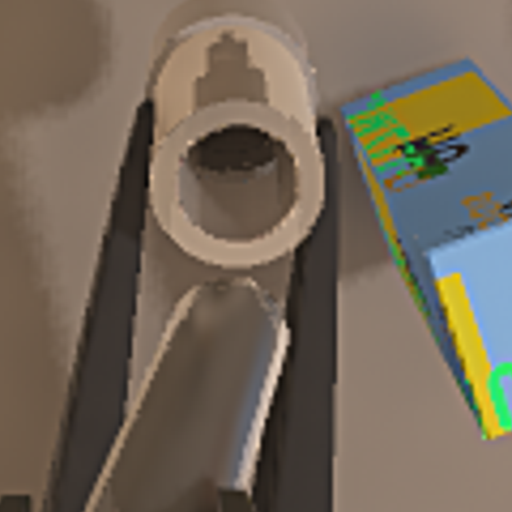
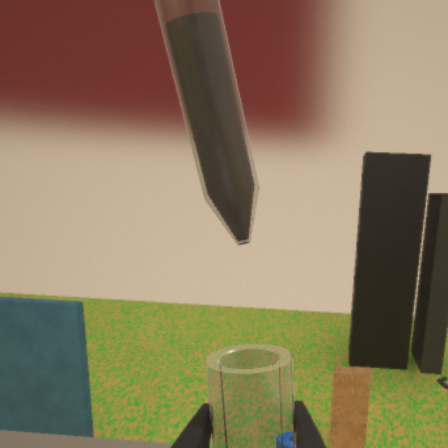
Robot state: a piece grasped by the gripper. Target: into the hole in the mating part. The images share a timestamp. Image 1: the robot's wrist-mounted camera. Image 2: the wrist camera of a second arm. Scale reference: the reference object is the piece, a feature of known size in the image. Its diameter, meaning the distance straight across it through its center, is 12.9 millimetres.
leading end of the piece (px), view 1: (244, 291)
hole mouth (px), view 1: (237, 185)
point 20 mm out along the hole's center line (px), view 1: (241, 241)
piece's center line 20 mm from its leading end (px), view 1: (216, 368)
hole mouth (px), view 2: (249, 357)
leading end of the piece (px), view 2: (243, 243)
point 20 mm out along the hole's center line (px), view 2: (245, 281)
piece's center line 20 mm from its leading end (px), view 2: (222, 154)
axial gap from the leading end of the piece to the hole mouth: 29.6 mm
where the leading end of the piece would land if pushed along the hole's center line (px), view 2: (250, 360)
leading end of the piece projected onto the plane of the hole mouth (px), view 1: (238, 202)
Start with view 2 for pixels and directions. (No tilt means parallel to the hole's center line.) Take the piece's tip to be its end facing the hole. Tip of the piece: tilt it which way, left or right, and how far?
10.1° to the left
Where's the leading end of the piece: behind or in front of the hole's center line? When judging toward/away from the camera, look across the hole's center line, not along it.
in front
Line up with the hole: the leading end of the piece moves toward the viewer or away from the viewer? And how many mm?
2.3 mm away
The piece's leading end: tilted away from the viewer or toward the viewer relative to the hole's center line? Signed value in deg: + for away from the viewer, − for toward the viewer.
1.4
